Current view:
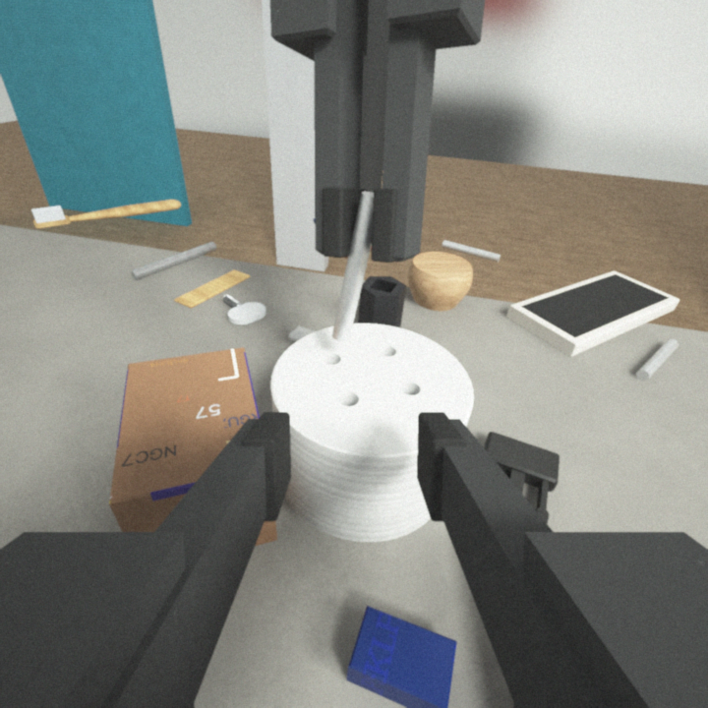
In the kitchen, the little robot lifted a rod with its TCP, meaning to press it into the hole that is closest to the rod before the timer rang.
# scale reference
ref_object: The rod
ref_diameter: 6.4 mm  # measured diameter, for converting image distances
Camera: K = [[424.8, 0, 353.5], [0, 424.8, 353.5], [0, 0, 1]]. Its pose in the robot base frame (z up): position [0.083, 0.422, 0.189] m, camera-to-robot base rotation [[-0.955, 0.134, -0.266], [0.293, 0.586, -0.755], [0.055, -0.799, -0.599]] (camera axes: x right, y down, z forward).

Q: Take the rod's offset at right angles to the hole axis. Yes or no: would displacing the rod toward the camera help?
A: No
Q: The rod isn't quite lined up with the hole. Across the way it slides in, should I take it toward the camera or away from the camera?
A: away
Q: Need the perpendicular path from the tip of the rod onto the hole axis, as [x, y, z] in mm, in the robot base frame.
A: [2.2, -3.2, 0.0]
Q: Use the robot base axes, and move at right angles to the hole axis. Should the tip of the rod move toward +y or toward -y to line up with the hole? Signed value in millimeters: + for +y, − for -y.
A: -3.2
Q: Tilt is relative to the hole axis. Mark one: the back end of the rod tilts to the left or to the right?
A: right
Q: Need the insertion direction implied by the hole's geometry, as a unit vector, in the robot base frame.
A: [0.00, 0.00, -1.00]
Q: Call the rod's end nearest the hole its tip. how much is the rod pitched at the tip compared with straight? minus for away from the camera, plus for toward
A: +4°
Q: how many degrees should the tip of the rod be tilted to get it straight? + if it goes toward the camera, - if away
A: -4°
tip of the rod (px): [340, 336]
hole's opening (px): [331, 358]
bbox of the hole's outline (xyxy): [321, 353, 341, 364]
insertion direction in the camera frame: [-0.05, 0.80, 0.60]
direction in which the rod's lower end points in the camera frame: [-0.21, 0.82, 0.53]
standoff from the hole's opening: 12.1 mm
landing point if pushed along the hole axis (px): [339, 363]
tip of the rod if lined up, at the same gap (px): [332, 332]
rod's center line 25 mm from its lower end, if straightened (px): [343, 273]
